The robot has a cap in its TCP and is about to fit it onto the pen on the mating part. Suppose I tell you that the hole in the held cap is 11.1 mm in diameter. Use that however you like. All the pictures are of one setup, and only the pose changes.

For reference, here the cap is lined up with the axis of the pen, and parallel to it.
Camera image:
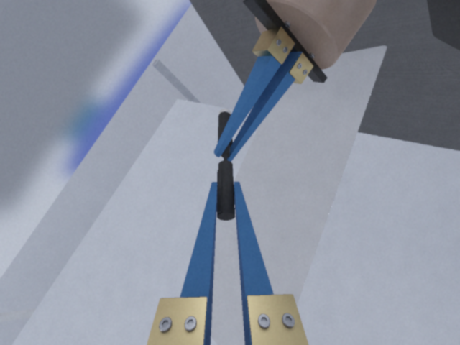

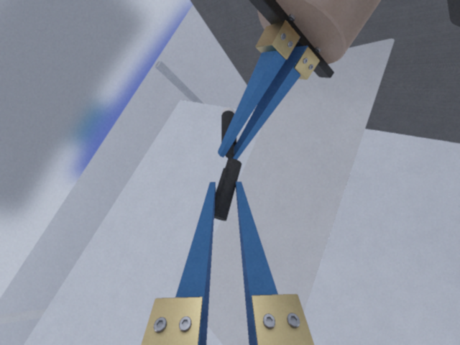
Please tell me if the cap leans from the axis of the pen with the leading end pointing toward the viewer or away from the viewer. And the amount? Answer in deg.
13° toward
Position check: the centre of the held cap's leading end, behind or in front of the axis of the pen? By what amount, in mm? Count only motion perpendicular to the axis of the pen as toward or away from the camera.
1.8 mm in front
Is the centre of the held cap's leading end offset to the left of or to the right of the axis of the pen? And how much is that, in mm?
4.3 mm right
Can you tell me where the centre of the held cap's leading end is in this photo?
(234, 162)
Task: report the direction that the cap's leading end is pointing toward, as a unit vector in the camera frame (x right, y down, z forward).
[0.26, -0.88, 0.40]

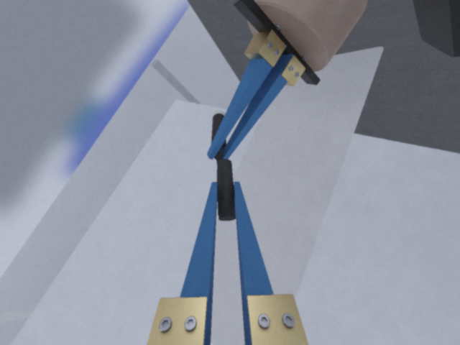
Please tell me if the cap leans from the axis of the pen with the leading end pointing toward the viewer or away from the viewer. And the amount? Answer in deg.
8° toward
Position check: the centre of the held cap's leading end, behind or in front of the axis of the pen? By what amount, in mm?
4.7 mm in front
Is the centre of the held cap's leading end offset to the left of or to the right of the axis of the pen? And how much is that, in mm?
5.6 mm right
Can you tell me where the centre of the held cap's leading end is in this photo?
(224, 162)
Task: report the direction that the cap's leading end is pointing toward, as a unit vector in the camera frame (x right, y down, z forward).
[-0.06, -0.87, 0.50]

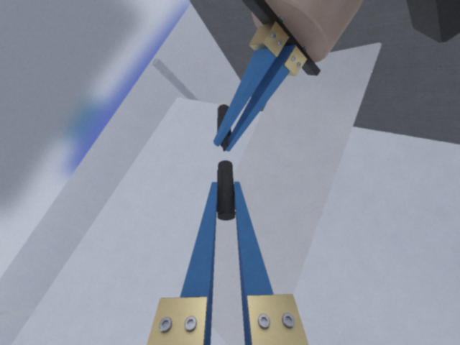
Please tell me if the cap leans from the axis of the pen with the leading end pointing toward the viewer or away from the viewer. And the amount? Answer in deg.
0°
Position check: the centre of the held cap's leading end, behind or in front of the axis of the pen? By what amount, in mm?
0.1 mm in front
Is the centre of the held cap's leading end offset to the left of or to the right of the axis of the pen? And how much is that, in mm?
0.7 mm right
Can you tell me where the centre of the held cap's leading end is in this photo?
(225, 164)
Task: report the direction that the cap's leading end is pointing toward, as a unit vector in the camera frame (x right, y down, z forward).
[-0.03, -0.79, 0.61]

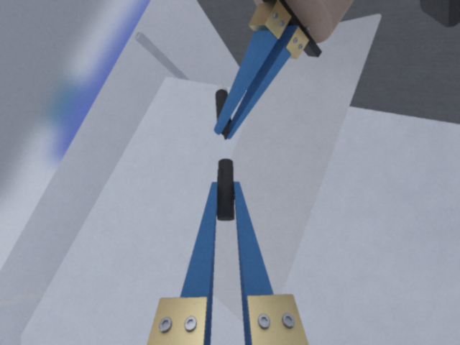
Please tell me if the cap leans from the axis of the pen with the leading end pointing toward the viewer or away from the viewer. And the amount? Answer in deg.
4° toward
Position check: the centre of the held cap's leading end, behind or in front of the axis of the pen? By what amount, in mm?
0.2 mm in front
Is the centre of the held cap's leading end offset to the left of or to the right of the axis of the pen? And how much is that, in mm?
1.9 mm left
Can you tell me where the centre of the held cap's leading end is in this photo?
(225, 162)
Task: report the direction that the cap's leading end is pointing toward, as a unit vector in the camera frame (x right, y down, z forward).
[-0.01, -0.89, 0.46]

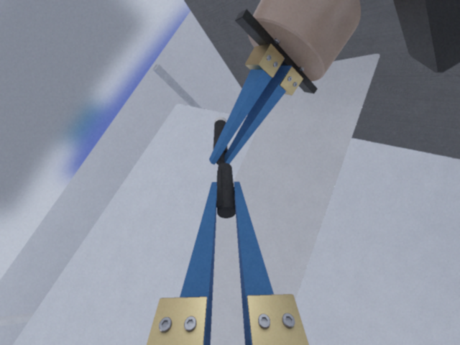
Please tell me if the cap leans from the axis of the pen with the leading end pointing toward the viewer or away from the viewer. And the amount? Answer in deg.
11° away
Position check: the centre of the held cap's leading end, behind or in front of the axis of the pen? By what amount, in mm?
5.2 mm in front
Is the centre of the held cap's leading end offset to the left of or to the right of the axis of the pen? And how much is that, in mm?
4.6 mm right
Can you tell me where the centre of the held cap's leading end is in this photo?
(224, 168)
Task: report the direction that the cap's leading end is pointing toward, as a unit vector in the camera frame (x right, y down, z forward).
[-0.05, -0.65, 0.76]

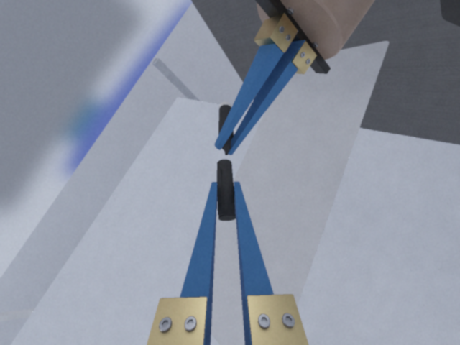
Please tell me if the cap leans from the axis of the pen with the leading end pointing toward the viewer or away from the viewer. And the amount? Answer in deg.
7° toward
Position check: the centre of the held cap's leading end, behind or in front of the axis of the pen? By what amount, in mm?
4.3 mm behind
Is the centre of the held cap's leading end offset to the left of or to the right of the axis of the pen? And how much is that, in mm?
2.1 mm left
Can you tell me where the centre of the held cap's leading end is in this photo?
(224, 163)
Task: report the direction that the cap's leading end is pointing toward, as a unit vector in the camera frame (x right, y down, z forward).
[-0.06, -0.85, 0.52]

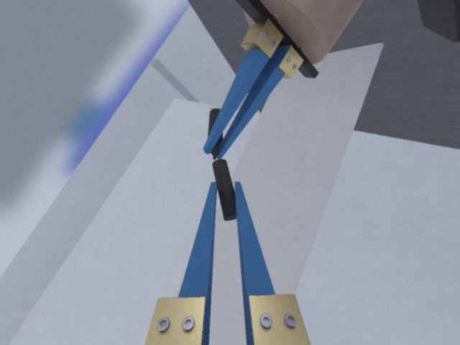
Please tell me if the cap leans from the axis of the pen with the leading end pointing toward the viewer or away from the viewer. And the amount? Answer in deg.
9° toward
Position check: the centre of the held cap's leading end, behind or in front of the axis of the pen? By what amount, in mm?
0.3 mm behind
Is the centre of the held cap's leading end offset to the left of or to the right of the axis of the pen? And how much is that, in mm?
4.6 mm right
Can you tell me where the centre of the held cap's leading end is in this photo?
(219, 162)
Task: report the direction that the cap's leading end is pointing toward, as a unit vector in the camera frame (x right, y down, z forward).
[-0.23, -0.86, 0.45]
